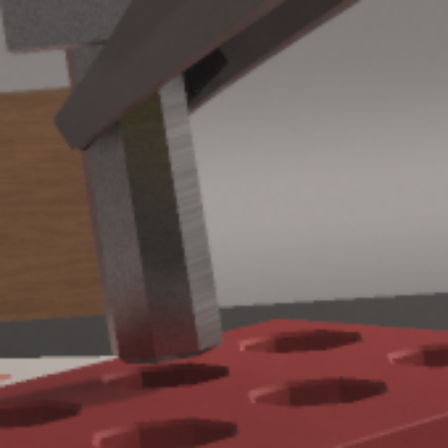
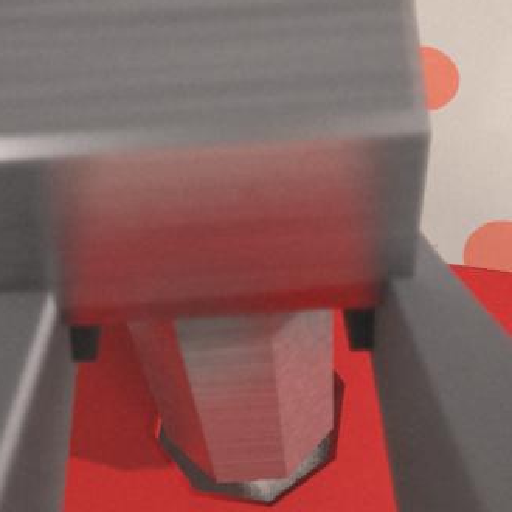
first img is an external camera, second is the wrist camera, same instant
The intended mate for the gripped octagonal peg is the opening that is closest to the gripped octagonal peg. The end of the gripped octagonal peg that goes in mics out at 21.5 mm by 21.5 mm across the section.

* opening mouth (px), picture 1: (164, 375)
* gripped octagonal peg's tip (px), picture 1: (168, 352)
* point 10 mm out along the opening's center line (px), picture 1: (160, 326)
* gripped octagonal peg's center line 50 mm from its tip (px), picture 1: (130, 108)
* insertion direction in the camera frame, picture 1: [0.09, 1.00, -0.01]
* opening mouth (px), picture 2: (245, 407)
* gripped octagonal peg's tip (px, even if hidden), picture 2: (249, 403)
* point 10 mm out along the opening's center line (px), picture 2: (245, 383)
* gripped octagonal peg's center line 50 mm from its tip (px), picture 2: (219, 228)
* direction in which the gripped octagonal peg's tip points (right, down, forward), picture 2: [0.05, 0.48, 0.87]
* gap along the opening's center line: 4.8 mm
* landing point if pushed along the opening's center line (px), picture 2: (249, 414)
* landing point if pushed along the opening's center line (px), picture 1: (170, 375)
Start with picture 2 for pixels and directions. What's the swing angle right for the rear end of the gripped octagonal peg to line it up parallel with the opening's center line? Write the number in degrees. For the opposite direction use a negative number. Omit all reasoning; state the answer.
+2.8
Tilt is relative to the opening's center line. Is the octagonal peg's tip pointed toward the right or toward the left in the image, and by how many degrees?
Toward the right, 2.8°
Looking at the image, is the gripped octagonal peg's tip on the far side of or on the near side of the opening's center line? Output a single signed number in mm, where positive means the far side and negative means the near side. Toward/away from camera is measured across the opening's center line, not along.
-1.1
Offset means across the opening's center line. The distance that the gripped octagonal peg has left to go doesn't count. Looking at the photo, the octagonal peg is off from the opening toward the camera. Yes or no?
Yes
